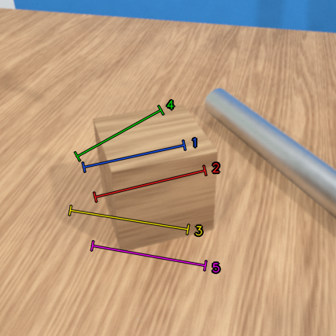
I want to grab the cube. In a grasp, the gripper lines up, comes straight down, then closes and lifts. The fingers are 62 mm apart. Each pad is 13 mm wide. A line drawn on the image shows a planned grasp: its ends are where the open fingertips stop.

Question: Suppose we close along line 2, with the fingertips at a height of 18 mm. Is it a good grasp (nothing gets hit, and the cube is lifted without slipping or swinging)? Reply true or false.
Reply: true
